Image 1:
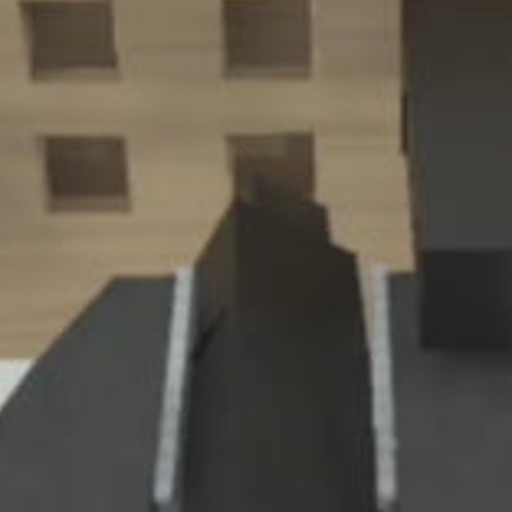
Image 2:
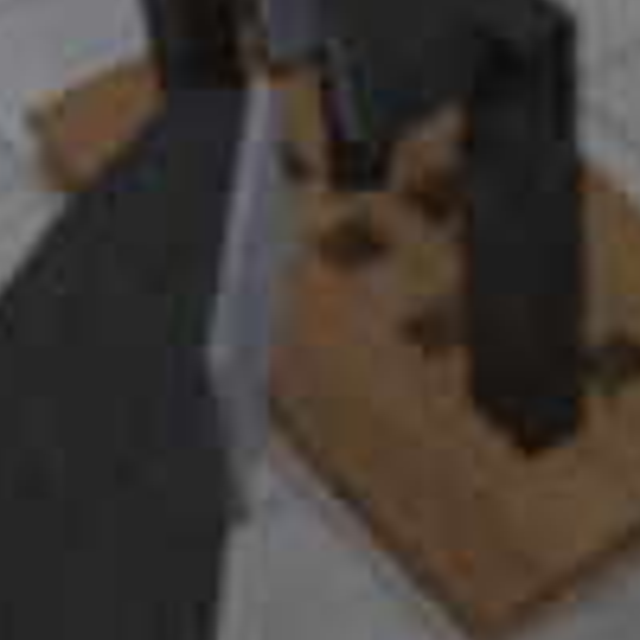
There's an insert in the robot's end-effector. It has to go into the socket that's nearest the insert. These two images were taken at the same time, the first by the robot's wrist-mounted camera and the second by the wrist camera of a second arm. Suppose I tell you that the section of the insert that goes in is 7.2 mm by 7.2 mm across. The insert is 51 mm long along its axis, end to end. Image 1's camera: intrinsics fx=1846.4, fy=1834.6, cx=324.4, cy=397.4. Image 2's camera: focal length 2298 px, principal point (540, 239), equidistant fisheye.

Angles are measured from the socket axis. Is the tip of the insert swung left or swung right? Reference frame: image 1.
It's swung left.
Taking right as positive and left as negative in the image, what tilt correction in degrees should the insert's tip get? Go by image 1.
2.7°
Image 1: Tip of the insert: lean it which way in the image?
Right
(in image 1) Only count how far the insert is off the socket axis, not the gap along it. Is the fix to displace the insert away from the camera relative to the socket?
Yes
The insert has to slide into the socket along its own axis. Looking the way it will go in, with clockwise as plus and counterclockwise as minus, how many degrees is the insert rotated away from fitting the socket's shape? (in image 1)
+30.1°
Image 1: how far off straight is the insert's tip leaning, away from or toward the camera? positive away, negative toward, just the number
+2.9°
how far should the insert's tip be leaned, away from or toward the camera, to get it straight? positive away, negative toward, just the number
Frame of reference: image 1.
-2.9°
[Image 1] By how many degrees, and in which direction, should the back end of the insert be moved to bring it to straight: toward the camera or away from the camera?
2.9°, away from the camera
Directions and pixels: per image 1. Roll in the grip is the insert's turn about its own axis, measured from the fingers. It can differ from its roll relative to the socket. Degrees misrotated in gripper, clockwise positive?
+30.0°
